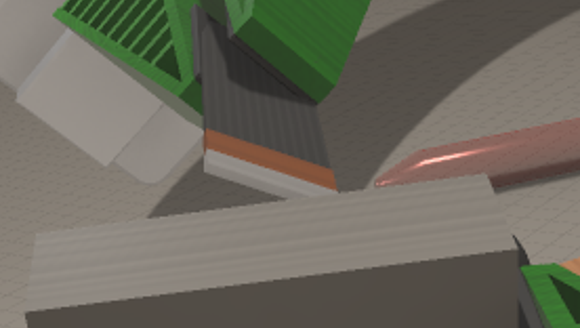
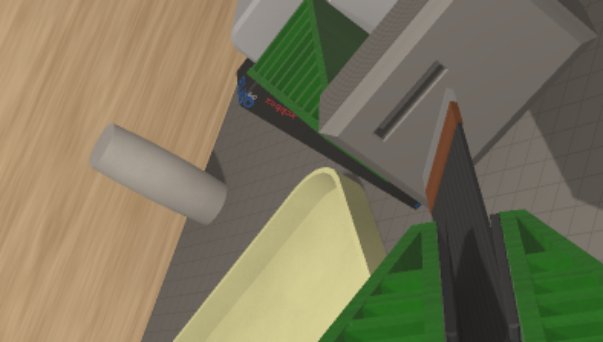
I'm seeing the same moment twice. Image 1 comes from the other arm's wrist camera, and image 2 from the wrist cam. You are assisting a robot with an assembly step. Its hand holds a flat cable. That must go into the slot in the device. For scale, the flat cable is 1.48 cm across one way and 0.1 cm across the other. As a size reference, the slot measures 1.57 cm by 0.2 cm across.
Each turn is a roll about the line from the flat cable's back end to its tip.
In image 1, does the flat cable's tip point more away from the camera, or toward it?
Toward
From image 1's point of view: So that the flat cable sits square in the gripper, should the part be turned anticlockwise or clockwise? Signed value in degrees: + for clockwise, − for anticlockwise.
21.4
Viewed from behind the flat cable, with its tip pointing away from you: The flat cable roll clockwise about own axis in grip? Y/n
Yes
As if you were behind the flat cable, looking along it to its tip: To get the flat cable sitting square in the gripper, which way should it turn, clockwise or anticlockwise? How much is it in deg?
Anticlockwise, 21.4°
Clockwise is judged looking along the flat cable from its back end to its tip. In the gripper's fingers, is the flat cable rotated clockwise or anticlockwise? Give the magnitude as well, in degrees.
Clockwise, 21.4°
